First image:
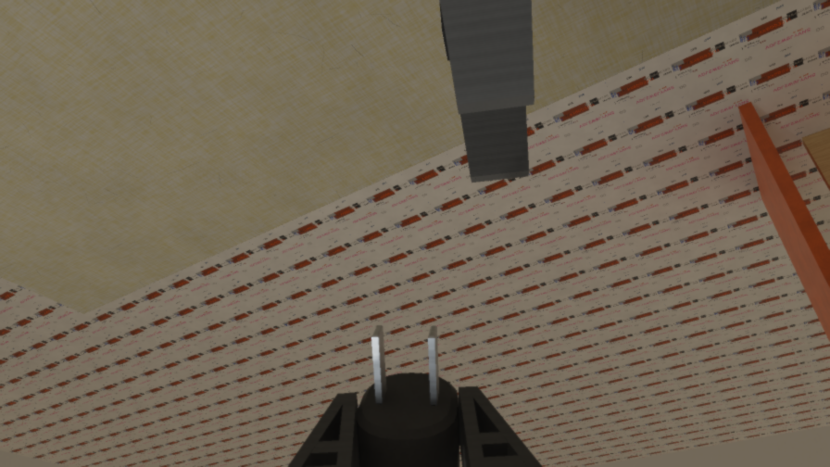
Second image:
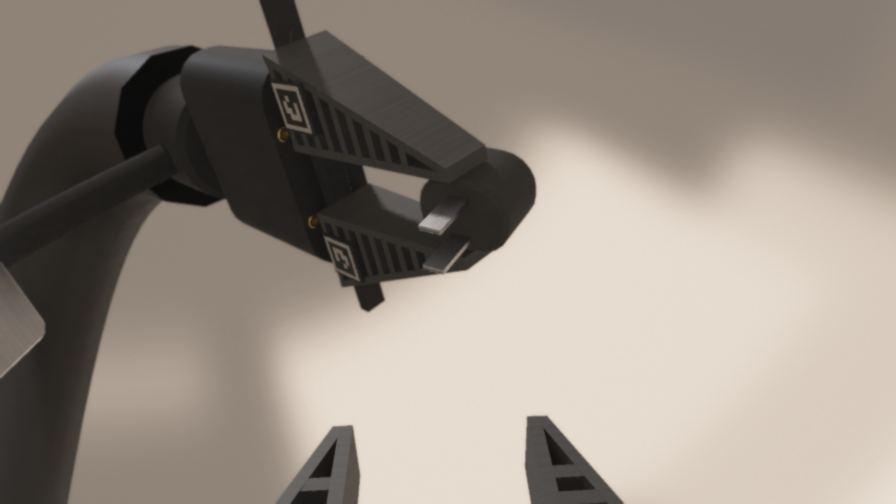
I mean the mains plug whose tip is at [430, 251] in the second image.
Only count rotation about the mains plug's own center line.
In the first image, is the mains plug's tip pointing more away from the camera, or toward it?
Toward
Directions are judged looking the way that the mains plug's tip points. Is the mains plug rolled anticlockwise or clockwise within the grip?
Anticlockwise
